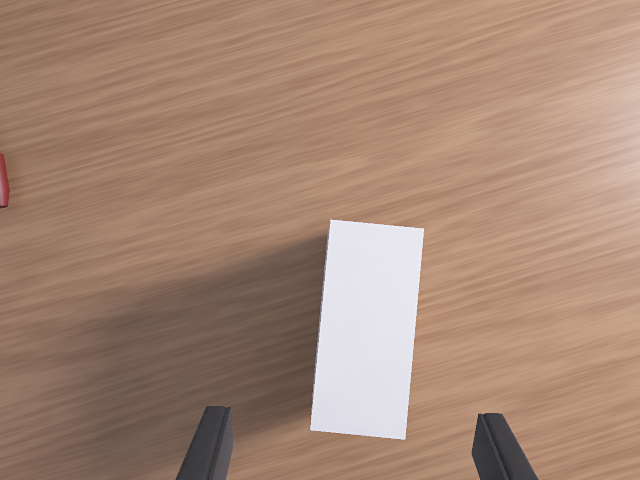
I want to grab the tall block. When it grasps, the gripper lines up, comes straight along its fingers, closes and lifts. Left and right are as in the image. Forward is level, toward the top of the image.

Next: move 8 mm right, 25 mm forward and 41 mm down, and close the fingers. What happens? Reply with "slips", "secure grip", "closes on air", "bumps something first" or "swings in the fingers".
secure grip
